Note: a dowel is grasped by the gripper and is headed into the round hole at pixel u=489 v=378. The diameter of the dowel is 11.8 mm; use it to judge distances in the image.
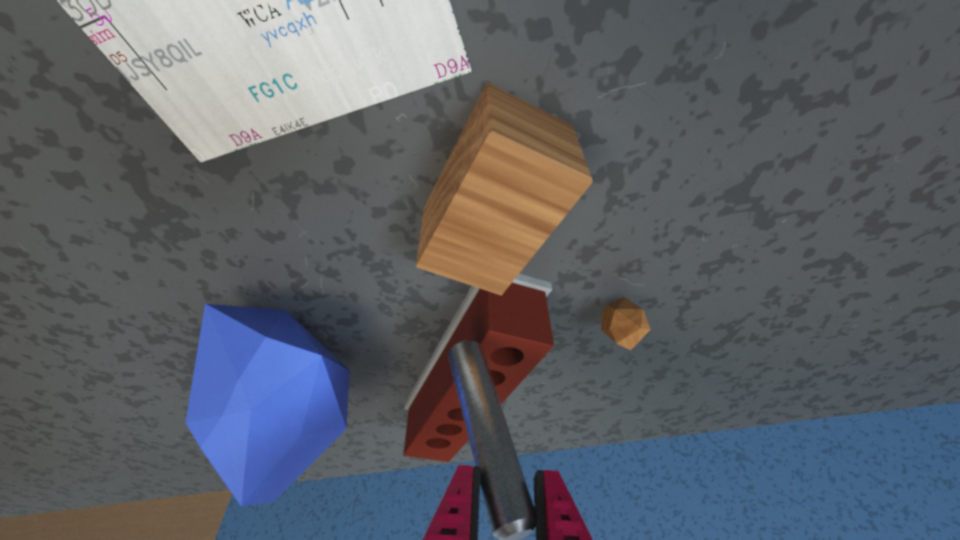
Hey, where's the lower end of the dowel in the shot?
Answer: [463, 347]

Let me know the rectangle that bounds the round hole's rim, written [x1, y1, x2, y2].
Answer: [473, 370, 505, 386]

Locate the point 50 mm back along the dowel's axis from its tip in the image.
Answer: [509, 505]

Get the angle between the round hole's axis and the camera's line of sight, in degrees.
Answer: 59.6 degrees

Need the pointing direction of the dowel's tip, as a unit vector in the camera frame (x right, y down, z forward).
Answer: [-0.26, -0.68, 0.68]

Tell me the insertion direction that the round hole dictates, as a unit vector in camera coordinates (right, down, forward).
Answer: [-0.01, -0.71, 0.71]

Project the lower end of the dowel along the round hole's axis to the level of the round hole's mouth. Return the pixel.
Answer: [463, 340]

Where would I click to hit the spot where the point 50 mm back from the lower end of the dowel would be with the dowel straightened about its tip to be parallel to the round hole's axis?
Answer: [460, 512]

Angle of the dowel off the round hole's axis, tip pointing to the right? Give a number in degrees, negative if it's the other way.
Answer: -14.5

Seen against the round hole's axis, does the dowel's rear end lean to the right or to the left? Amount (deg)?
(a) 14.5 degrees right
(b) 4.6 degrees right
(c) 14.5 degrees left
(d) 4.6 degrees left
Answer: a

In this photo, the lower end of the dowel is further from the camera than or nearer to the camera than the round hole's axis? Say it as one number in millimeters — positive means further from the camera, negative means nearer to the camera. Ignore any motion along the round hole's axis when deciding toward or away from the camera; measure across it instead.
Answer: -25

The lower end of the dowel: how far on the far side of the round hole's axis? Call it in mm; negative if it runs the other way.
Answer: -25
